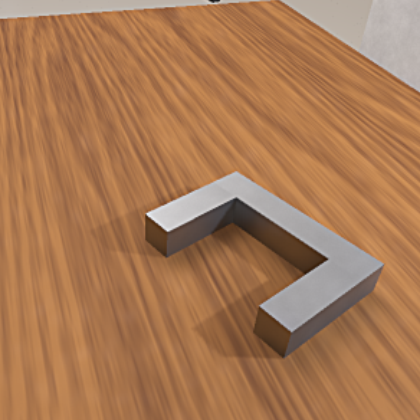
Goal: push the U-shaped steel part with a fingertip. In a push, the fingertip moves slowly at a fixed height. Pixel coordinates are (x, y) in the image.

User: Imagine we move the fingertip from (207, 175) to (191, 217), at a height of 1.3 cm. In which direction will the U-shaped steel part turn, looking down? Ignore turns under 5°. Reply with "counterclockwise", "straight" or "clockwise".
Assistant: counterclockwise
